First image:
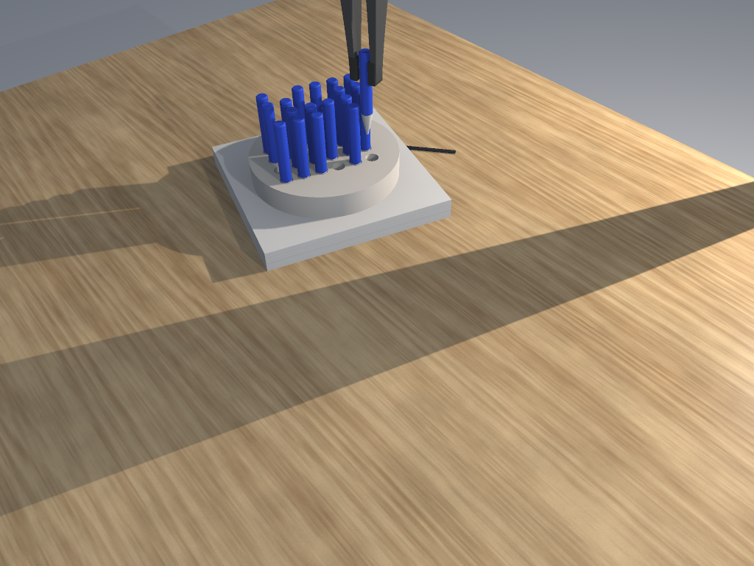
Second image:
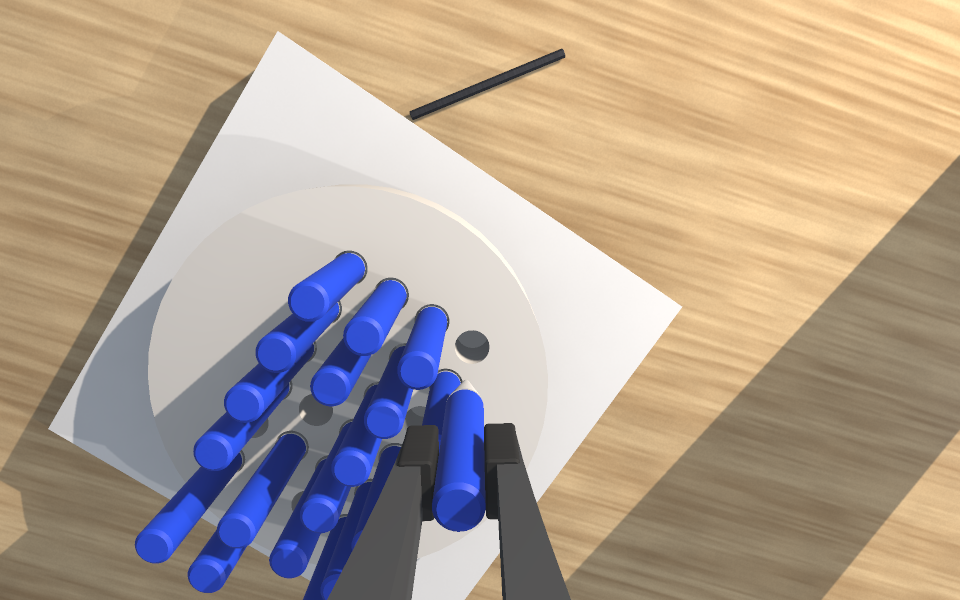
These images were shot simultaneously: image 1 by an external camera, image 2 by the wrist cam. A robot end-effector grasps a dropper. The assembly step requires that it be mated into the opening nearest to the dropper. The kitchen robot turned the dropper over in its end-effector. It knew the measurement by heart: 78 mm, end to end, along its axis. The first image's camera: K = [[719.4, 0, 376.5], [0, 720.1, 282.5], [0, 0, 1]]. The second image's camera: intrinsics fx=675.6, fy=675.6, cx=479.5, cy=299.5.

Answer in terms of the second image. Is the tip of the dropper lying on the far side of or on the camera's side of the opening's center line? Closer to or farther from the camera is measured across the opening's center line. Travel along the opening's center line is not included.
Far side
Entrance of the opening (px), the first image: x=372, y=157
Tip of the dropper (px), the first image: x=367, y=133
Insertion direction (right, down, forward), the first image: [0.02, 0.72, 0.70]
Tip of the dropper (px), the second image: x=466, y=382
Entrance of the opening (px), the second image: x=472, y=347
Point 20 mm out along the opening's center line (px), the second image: x=471, y=363
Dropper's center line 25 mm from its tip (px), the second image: x=464, y=411
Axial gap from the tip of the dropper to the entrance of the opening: 26.8 mm
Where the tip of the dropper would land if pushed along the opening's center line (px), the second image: x=467, y=358
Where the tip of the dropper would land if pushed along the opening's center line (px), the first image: x=368, y=159

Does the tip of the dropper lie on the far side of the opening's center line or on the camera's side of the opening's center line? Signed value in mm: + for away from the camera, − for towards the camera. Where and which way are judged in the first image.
-2.5

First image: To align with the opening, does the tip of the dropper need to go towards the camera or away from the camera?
Away
